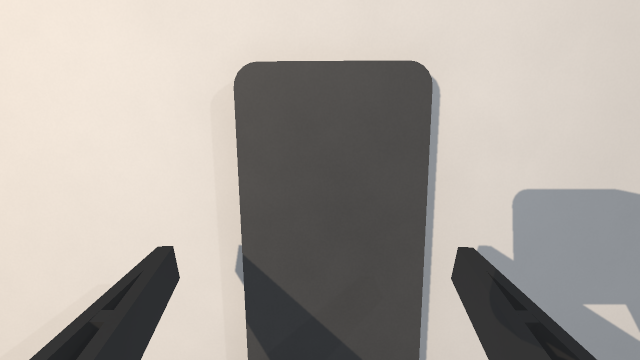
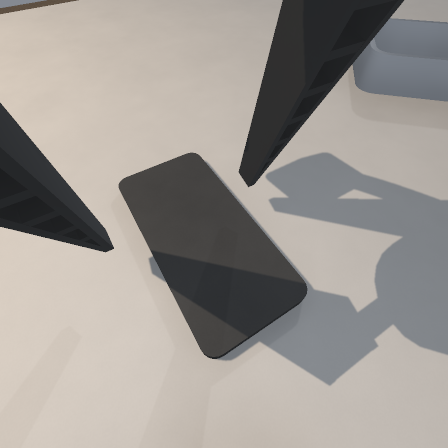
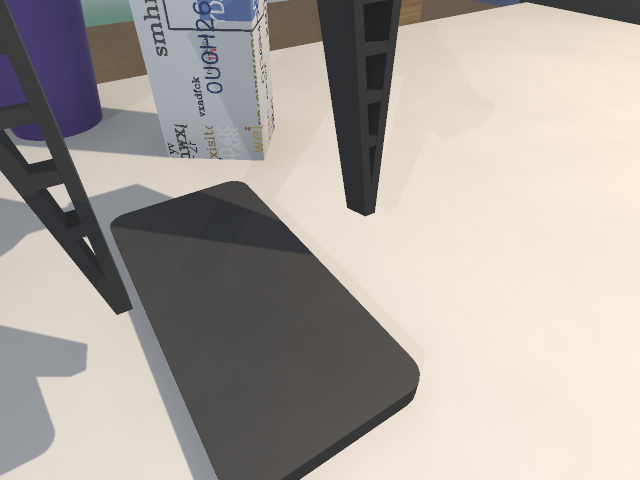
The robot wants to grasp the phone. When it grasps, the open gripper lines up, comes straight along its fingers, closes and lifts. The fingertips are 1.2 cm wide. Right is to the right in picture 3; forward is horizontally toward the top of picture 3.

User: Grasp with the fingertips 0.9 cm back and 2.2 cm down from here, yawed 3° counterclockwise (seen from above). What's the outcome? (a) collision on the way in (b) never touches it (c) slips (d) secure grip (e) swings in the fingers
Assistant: d
